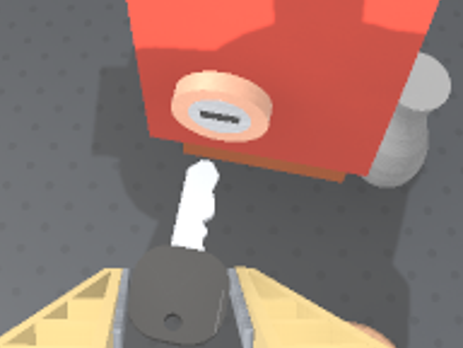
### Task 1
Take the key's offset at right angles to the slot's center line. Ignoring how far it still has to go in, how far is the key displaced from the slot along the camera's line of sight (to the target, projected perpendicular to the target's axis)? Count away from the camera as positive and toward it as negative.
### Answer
+18.1 mm
